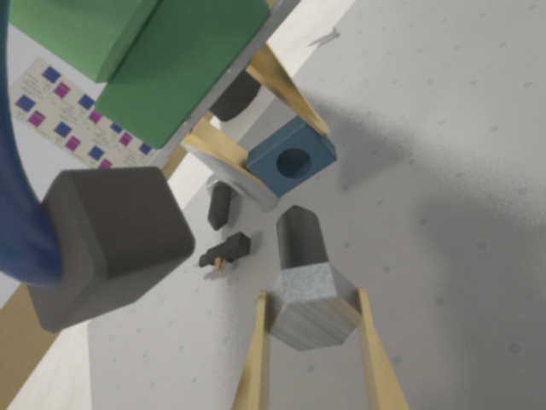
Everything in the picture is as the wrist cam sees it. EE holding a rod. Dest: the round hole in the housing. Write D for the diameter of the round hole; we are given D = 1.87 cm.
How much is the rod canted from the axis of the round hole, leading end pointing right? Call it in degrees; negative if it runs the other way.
-6
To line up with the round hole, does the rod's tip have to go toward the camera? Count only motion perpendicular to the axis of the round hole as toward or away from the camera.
no
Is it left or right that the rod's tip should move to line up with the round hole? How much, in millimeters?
0 mm
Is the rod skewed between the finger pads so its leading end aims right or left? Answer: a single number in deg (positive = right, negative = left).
-6
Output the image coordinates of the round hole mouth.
(294, 163)
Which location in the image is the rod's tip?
(294, 208)
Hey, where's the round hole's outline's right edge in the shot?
(311, 163)
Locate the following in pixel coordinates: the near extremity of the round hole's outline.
(293, 148)
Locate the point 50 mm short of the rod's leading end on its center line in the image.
(312, 309)
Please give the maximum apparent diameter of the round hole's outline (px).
36 px
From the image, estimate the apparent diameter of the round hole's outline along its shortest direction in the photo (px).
30 px
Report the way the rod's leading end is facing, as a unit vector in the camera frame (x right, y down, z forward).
[-0.06, -0.61, 0.79]
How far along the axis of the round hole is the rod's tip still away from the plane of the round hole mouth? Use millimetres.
43 mm
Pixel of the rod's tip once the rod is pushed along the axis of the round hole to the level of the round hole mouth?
(294, 156)
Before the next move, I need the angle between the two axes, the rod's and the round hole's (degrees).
6°
